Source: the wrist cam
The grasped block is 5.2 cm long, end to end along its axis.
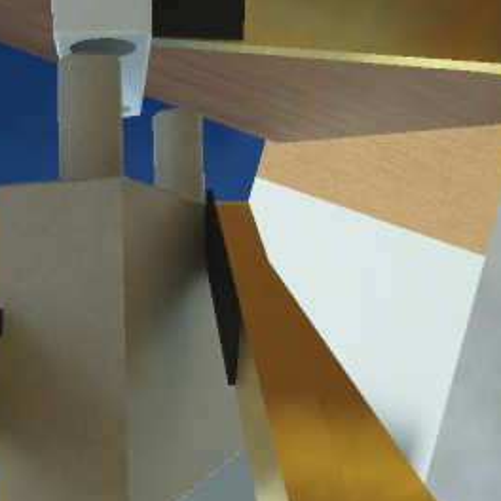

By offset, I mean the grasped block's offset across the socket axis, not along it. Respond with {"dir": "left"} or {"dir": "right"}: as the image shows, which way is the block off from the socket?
{"dir": "right"}
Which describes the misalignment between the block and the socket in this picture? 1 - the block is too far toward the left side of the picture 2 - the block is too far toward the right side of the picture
2
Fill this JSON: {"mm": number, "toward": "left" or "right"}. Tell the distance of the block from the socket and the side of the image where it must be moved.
{"mm": 4.7, "toward": "left"}
